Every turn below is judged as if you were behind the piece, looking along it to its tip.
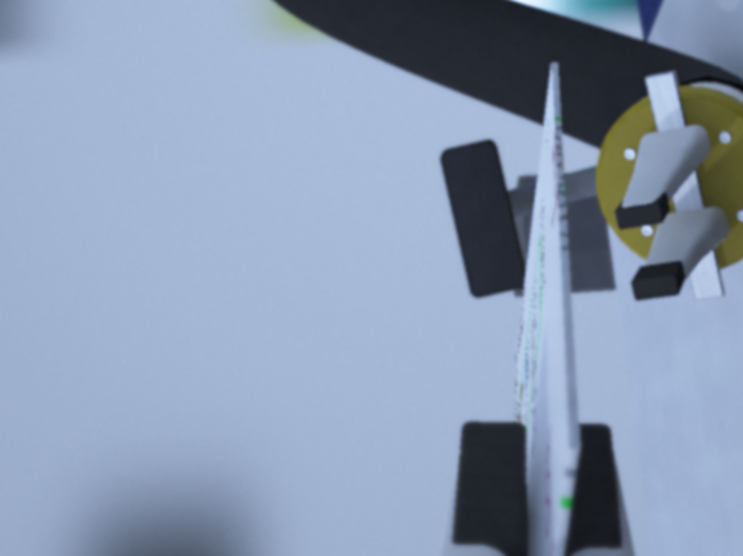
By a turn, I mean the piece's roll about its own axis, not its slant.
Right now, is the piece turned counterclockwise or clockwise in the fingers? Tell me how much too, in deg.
clockwise, 6 degrees
